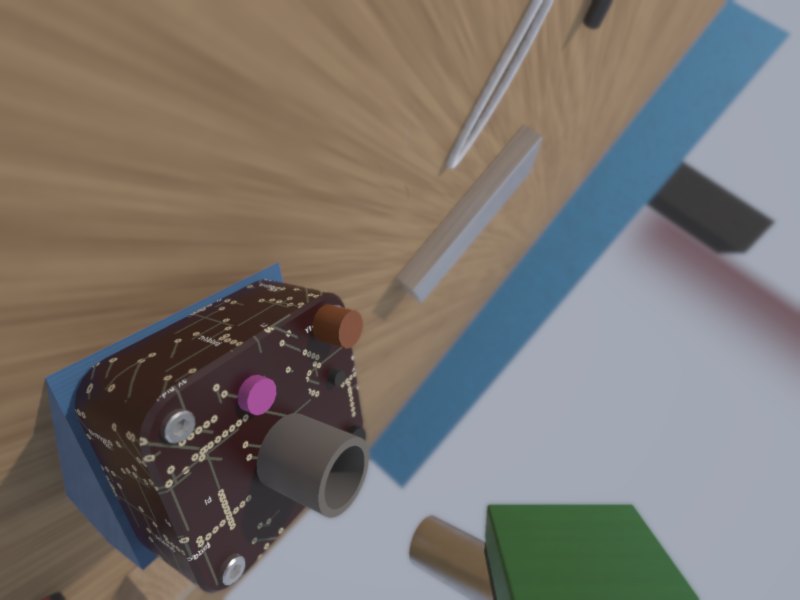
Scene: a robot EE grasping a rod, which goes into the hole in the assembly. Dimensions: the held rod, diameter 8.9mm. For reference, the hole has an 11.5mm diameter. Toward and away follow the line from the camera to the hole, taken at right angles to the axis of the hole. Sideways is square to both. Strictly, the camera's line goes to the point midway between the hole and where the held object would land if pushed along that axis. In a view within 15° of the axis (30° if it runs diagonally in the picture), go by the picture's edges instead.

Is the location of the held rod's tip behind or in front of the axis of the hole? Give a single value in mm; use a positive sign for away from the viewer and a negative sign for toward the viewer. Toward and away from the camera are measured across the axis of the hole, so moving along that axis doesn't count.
10

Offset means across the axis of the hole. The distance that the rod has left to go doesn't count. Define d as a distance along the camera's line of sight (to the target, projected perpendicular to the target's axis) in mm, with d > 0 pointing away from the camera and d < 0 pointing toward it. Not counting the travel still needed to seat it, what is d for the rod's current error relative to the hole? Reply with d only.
10

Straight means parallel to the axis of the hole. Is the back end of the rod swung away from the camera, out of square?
No

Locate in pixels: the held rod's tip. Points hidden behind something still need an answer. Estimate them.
(424, 540)

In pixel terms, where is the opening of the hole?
(345, 477)

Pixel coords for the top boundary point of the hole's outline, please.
(359, 446)

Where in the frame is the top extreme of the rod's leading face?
(434, 515)

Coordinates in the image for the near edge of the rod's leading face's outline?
(412, 535)

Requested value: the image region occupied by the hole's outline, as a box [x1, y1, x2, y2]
[324, 445, 364, 509]

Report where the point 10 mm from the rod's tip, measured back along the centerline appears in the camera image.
(472, 566)

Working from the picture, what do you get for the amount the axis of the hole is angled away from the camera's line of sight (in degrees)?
60

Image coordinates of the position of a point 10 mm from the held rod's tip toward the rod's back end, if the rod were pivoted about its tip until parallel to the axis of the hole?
(476, 565)

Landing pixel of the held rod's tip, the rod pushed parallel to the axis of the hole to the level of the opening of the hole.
(359, 508)
